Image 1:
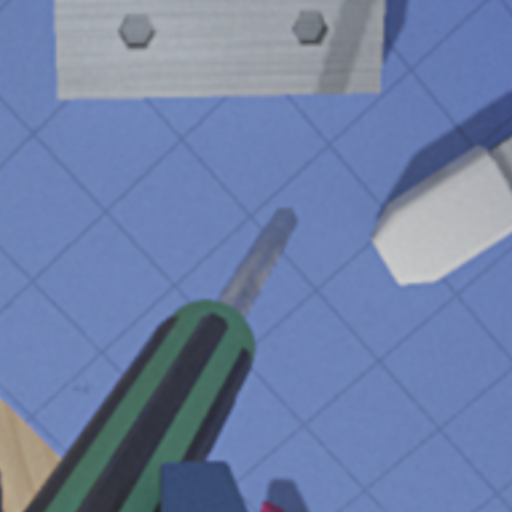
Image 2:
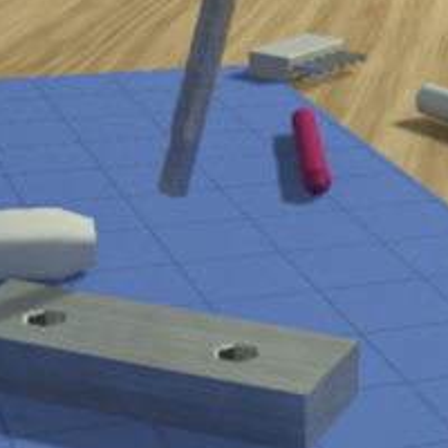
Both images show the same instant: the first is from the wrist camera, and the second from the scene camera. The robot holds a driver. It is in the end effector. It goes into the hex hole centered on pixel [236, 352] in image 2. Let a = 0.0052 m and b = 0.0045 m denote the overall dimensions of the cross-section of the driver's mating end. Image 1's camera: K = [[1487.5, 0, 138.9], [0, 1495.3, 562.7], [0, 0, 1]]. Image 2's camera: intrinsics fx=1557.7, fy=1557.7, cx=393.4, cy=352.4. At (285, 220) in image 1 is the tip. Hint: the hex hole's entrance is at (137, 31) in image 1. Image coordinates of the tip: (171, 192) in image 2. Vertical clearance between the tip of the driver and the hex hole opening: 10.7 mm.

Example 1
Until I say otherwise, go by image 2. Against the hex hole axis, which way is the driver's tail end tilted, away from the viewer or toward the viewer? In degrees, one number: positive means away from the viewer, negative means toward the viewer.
-5

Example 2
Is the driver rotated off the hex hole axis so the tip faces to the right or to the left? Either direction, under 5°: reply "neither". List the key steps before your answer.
Tip at (171, 192)
30 mm back along its center line: (216, 12)
If it were straight, that would be at (167, 2)
The difference has a component of 49.1 px to the right
At about 6.69 px/mm, that's 49.1 / 6.69 = 7.3 mm
Its tail end leans asin(7.3 / 30) = 14° that way, so its tip points to the left
Answer: left

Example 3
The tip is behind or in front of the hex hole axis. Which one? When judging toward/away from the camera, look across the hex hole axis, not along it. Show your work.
Tip at (171, 192), hex hole at (236, 352)
Gap along the axis ≈ 10.7 mm
Pushed straight in, it lands at (172, 255)
Its miss has a component of 96.9 px away from the viewer
Scale that way ≈ 2.49 px/mm
Offset = 96.9 / 2.49 = 38.9 mm
Answer: behind
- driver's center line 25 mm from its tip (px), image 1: (261, 258)
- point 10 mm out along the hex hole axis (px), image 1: (138, 37)
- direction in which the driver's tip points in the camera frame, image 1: [0.24, -0.45, 0.86]
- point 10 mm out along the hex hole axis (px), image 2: (235, 285)
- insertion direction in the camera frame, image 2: [-0.04, 0.91, 0.40]
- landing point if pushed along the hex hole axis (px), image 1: (278, 207)
